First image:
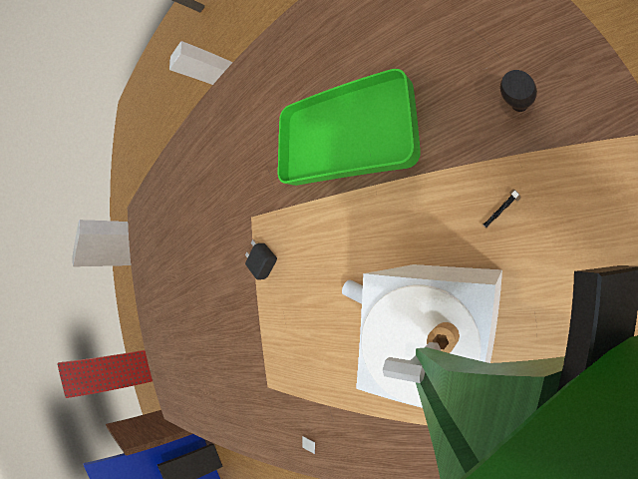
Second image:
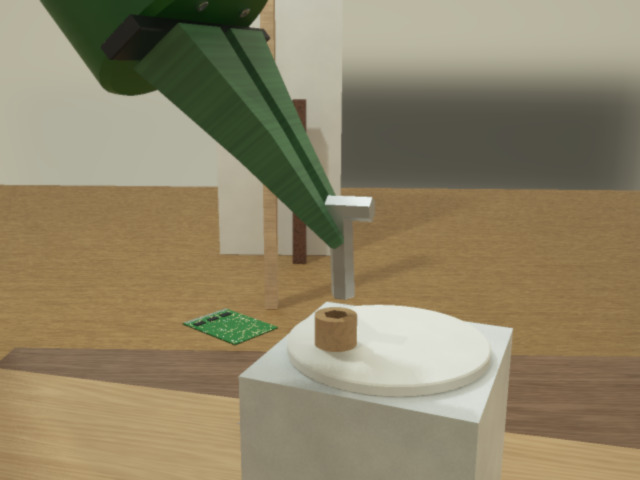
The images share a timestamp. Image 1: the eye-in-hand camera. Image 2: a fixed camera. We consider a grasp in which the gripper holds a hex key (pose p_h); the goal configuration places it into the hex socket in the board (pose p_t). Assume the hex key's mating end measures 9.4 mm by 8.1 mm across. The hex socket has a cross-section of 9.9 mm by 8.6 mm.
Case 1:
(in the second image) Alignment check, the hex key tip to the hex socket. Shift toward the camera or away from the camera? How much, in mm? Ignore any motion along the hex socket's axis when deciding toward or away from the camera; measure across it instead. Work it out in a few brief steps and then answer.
The second image: tip at [343, 296], hex socket at [335, 314]
The first image: tip at [433, 349], hex socket at [440, 341]
Let g be the gap along the axis, d the offset away from the second image's camera, and s the offset to the right in the second image
s ≈ 2.7 mm
In the second image it looks 7.1 mm out along the axis: 0.93 g + 0.36 d = 7.1
In the first image it looks -0.3 mm across the axis (right is positive): 0.8 d - 0.6 s = -0.3
Solving: g = 7.0 mm, d = 1.6 mm
Answer: toward, 1.6 mm
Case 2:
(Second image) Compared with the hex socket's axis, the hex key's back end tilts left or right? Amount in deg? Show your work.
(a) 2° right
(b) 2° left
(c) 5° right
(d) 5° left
Tip at [343, 296]
30 mm back along its center line: [340, 222]
If it were straight, that would be at [344, 221]
The difference has a component of 3.5 px left
At about 2.64 px/mm, that's 3.5 / 2.64 = 1.3 mm
Its back end leans asin(1.3 / 30) = 2° that way, so its tip points right
Answer: b
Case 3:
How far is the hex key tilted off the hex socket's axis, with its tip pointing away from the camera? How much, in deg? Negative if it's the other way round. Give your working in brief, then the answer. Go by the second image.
If it were straight, the hex key would be seen about 71° from end-on
It's seen about 68° from end-on
Its back end leans 71 - 68 = 3° toward the camera, so its tip points away from the camera
Answer: 3
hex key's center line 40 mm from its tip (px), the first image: [409, 374]
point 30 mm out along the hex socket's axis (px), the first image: [424, 360]
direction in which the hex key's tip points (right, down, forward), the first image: [0.60, 0.07, 0.80]
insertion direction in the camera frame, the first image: [0.62, 0.01, 0.79]
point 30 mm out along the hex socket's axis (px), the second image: [336, 240]
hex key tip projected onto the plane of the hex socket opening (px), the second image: [342, 312]
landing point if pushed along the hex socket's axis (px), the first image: [436, 345]
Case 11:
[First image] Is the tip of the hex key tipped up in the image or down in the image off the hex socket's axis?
down
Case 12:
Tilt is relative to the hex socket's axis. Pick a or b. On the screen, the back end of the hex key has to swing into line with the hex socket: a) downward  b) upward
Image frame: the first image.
a
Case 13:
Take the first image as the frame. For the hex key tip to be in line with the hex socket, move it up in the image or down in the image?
up
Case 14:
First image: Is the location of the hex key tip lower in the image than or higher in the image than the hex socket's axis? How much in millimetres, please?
lower, 2.4 mm
